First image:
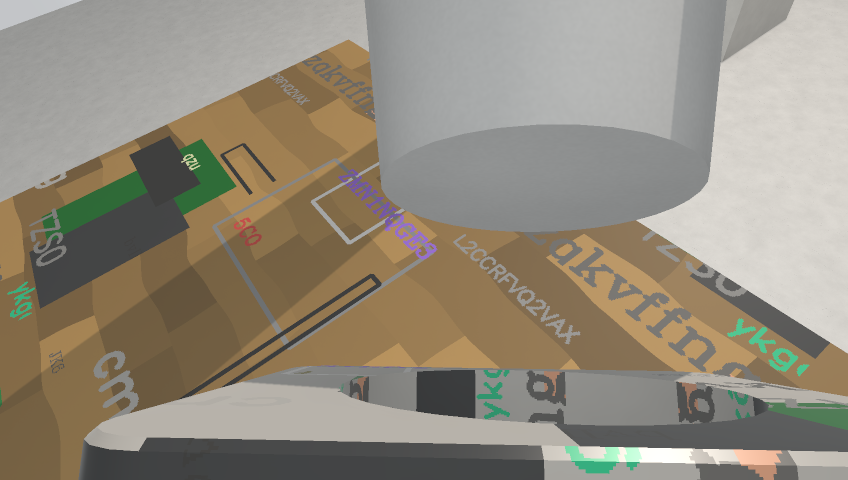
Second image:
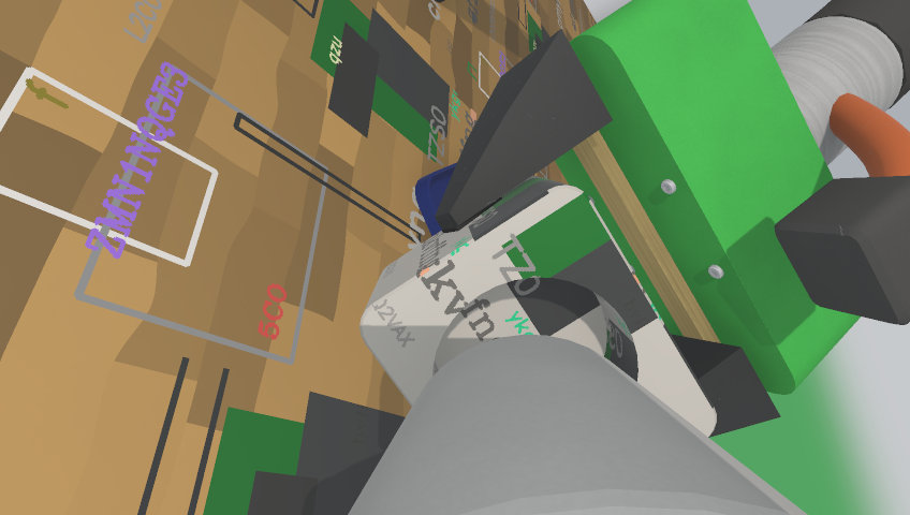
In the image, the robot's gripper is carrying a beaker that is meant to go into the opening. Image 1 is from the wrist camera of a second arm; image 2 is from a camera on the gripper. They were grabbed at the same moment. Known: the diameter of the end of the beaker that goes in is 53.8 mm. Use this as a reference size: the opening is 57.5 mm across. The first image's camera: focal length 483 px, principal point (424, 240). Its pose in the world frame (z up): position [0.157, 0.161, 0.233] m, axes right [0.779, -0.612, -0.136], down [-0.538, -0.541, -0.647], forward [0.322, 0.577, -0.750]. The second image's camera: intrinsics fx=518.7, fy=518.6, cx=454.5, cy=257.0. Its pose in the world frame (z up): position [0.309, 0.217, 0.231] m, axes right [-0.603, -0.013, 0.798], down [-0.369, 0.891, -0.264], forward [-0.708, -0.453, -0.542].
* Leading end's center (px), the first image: (533, 194)
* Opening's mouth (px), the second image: (535, 377)

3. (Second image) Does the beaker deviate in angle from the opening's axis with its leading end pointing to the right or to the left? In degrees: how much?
3° right
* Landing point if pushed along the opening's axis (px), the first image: (538, 381)
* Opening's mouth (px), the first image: (534, 386)
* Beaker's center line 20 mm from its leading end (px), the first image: (533, 92)
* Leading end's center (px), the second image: (527, 451)
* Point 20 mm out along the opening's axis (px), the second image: (551, 413)
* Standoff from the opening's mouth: 31.9 mm
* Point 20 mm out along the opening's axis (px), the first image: (530, 254)
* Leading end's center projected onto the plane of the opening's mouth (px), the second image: (508, 386)
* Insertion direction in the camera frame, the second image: [-0.03, -0.21, 0.98]

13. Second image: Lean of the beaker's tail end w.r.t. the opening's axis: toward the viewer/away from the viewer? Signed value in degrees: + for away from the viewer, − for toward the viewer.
-1
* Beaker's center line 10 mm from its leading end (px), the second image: (533, 480)
